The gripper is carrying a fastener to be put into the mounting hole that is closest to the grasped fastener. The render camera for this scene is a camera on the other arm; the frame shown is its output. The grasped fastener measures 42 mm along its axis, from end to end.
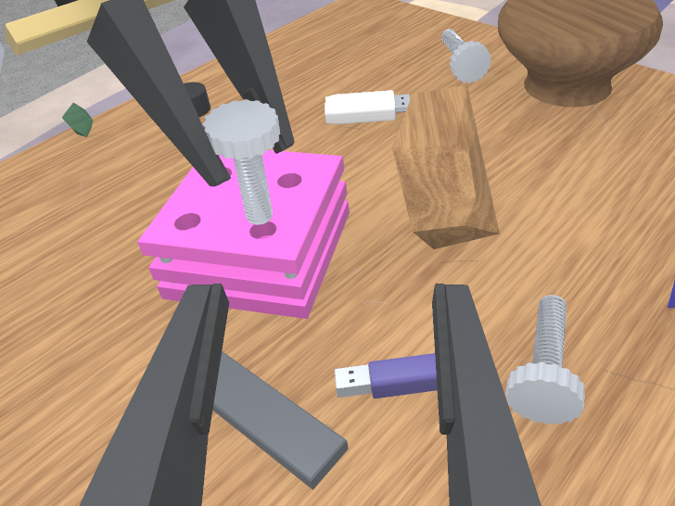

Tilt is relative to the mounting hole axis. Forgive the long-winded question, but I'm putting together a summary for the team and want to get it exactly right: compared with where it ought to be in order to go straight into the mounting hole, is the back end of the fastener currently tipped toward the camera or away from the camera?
Toward
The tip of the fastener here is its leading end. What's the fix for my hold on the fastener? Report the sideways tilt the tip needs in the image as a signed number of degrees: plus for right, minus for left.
2°
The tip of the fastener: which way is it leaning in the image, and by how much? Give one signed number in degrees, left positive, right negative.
2°
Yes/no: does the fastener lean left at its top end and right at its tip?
no
